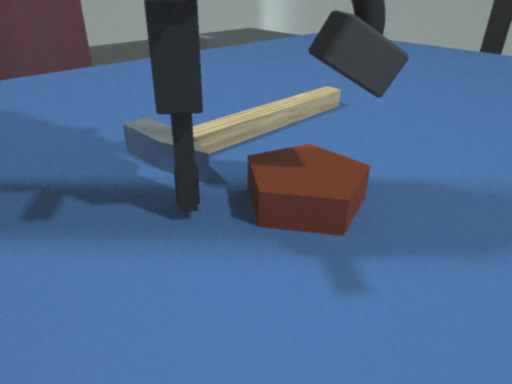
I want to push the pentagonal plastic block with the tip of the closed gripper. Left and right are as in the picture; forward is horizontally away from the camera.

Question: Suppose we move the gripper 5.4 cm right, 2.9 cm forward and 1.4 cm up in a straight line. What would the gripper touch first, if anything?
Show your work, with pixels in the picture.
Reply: Path of the gripper's tip: [188, 199] to [281, 157]
Height above the table: 0.7 cm to 2.1 cm
After 3.4 cm, a finger hits the pentagonal plastic block at [251, 174].
Answer: The pentagonal plastic block
